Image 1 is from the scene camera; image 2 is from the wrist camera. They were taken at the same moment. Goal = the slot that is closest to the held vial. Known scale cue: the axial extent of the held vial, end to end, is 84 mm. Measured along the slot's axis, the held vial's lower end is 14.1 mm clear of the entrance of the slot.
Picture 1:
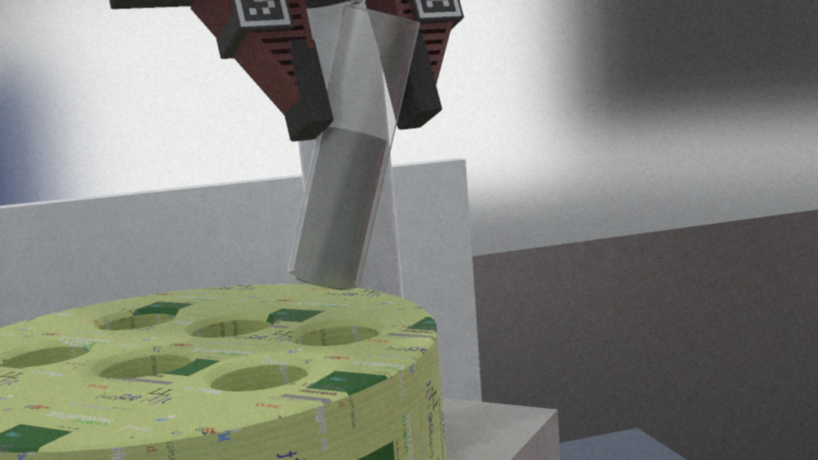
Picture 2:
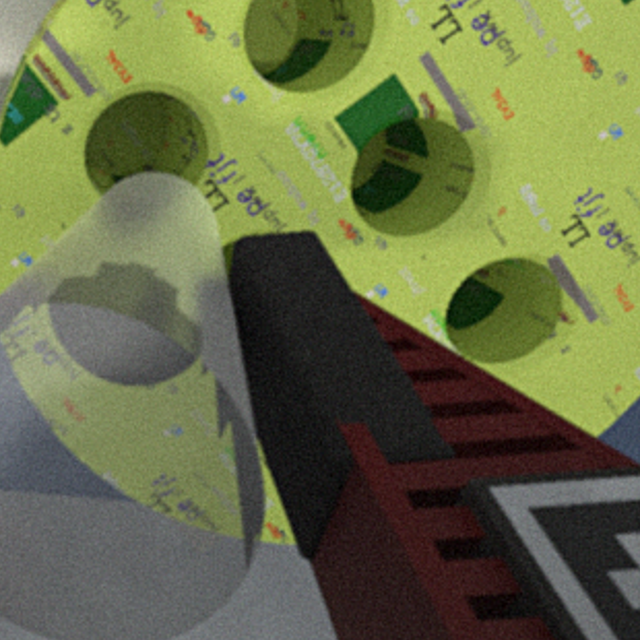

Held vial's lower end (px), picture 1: (323, 279)
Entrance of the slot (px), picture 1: (336, 331)
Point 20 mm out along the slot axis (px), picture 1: (330, 267)
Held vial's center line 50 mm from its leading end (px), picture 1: (357, 124)
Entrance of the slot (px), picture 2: (148, 155)
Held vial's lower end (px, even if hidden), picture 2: (153, 232)
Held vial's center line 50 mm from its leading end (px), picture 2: (126, 314)
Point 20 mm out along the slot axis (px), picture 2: (170, 179)
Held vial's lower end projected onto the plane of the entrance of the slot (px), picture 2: (139, 211)
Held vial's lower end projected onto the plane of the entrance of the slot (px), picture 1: (327, 322)

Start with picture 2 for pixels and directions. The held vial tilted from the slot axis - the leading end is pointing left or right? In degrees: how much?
Right, 15.5°

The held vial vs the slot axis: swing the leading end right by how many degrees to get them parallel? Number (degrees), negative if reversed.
-15.5

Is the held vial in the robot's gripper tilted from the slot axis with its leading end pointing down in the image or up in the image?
Down

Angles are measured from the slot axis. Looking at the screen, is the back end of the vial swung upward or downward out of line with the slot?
upward

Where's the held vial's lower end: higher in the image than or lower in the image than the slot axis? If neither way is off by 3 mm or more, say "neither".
Lower

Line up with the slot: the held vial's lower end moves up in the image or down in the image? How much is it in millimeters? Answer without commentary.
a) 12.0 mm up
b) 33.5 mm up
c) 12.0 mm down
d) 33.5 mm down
a

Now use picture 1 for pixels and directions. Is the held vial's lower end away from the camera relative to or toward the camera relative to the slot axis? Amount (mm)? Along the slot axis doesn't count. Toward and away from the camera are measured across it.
Away, 11.8 mm

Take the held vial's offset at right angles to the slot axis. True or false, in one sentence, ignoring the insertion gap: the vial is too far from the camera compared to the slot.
True, it is too far from the camera.
